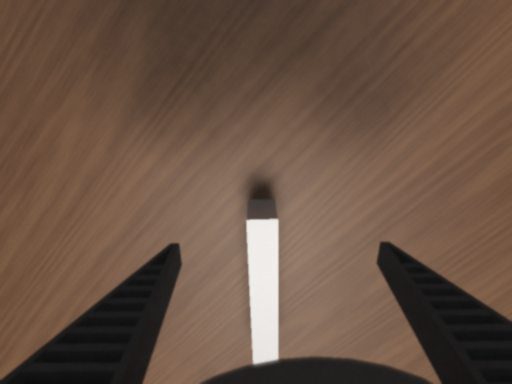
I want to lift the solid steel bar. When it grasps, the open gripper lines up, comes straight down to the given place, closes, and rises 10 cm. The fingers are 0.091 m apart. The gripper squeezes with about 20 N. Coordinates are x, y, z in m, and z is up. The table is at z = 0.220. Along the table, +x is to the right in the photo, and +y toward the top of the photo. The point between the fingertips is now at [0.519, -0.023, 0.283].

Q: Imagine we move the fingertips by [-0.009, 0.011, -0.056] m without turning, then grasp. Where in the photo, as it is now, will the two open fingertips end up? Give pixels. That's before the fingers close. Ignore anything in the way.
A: [184, 185] and [334, 184]

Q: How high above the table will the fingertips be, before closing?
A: 0.007 m

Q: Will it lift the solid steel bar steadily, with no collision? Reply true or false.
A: false

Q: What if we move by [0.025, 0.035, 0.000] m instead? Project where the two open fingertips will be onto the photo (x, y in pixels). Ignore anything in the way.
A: [231, 183] and [450, 181]
